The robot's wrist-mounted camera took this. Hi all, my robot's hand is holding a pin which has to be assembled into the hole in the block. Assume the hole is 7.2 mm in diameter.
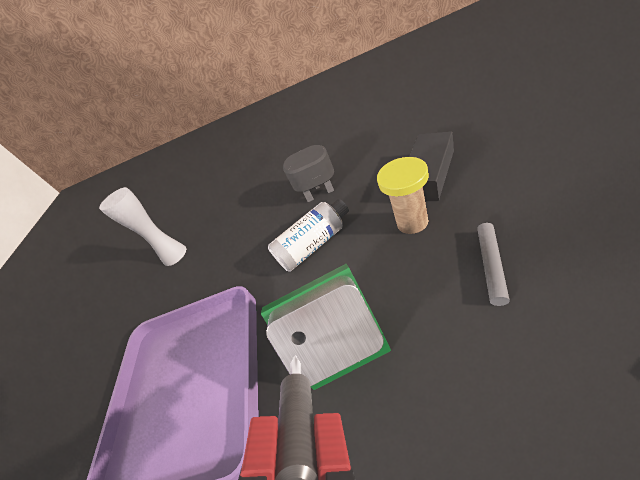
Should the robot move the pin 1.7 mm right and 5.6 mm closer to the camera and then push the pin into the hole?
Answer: Yes. It's already straight, so go ahead.
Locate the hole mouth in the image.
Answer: (298, 338)
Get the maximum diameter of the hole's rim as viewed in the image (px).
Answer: 15 px
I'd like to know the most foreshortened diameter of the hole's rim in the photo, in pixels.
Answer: 14 px
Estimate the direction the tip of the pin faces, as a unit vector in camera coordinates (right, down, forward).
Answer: [-0.08, -0.20, 0.98]
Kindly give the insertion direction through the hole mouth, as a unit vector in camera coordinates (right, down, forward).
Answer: [-0.08, -0.20, 0.98]
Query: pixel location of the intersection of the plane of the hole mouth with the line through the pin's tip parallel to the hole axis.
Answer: (295, 348)
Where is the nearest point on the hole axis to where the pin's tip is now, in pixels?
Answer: (298, 345)
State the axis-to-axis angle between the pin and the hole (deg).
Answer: 0.0°
